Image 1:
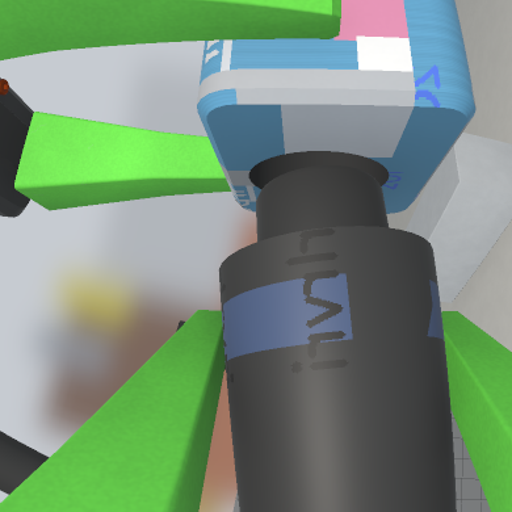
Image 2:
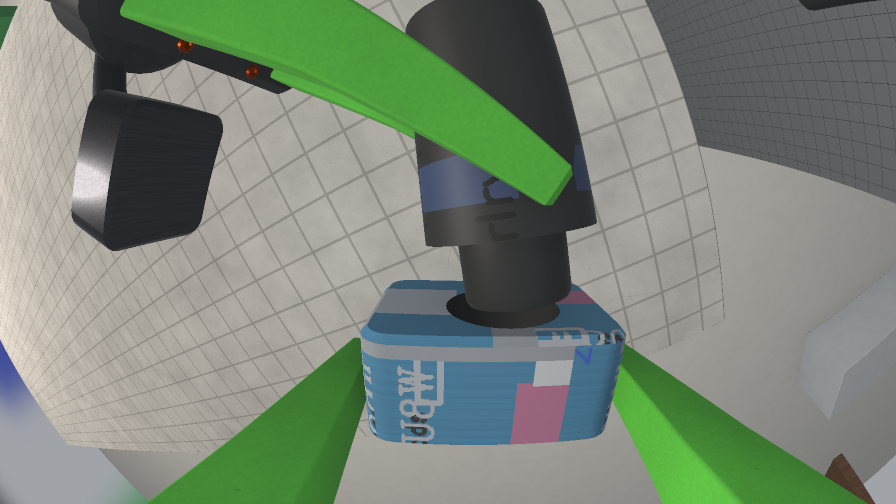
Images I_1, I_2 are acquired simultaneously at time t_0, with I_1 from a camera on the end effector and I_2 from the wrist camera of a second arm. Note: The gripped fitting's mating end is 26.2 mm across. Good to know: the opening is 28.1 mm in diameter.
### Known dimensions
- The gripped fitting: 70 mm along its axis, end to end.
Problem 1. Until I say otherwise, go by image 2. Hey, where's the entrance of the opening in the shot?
[503, 306]

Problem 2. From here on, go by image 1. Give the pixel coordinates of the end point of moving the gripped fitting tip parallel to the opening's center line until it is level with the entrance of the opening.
[319, 185]

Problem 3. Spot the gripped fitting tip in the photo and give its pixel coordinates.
[319, 196]

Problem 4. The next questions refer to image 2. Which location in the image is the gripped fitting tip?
[519, 296]

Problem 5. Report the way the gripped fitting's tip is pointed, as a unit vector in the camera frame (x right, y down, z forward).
[0.15, 0.98, 0.10]

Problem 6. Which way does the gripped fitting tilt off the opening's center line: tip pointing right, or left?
Right

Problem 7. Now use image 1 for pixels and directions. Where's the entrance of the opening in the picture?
[318, 178]

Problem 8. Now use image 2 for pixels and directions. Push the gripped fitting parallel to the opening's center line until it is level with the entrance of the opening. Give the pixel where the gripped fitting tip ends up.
[518, 306]

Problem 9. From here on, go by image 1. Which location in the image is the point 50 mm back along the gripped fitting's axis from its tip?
[343, 448]

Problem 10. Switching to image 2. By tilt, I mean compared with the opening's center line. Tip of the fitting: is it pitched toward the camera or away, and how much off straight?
Toward, 4°

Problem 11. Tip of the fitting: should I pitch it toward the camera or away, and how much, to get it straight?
Away, 4°

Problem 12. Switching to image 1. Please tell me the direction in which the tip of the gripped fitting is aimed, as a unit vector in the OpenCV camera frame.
[-0.06, -0.87, 0.49]

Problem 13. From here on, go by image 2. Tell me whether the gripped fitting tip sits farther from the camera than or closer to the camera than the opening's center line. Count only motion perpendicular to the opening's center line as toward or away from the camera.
Farther

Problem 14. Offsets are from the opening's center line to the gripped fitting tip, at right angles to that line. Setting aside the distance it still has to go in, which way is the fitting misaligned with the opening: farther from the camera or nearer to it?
Farther

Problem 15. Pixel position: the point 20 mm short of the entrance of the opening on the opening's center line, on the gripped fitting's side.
[507, 225]
